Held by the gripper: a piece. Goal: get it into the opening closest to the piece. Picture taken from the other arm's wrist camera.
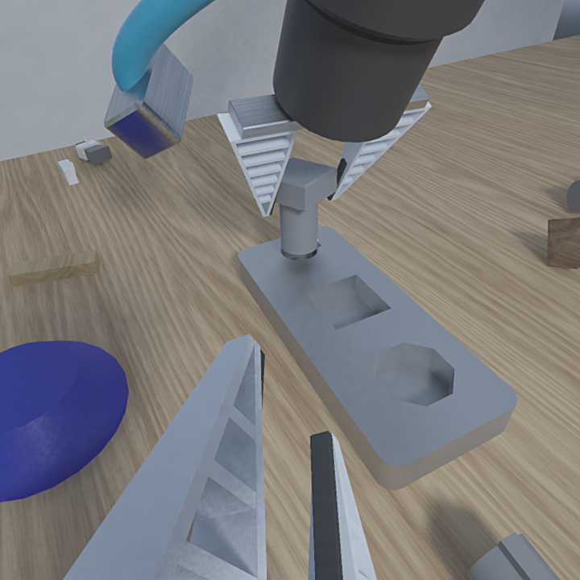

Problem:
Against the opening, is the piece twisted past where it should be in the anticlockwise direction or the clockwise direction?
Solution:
anticlockwise
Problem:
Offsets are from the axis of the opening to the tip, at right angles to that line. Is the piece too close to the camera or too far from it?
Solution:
Too close
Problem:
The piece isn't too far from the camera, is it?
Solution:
No, it isn't.
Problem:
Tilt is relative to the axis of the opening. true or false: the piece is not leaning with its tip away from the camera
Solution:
true
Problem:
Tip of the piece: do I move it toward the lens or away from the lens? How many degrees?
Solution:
Away from the lens, 3°
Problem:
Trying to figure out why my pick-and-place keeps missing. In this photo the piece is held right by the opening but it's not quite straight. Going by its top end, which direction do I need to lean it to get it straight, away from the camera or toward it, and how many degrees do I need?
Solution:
Toward the camera, 3°
